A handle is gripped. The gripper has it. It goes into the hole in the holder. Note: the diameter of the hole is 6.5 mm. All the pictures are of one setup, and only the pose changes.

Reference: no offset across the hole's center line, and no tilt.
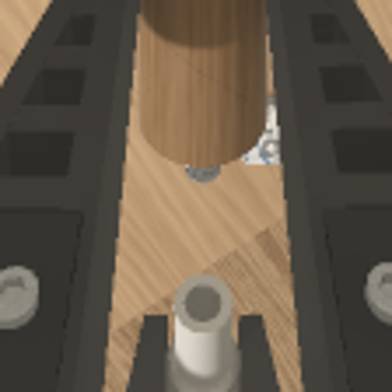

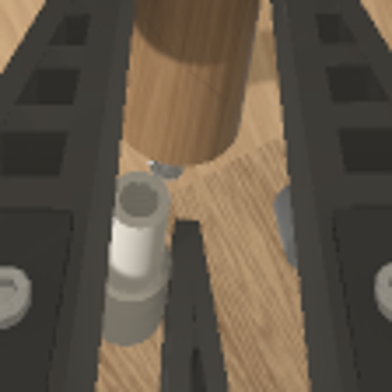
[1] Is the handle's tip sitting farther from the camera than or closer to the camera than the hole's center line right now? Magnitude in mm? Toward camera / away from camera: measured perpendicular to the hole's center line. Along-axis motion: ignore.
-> Farther, 4 mm
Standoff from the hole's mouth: 3 mm

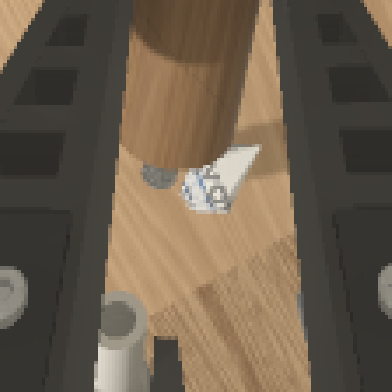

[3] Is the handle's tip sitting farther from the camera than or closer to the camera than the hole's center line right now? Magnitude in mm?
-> 0 mm
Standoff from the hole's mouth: 30 mm
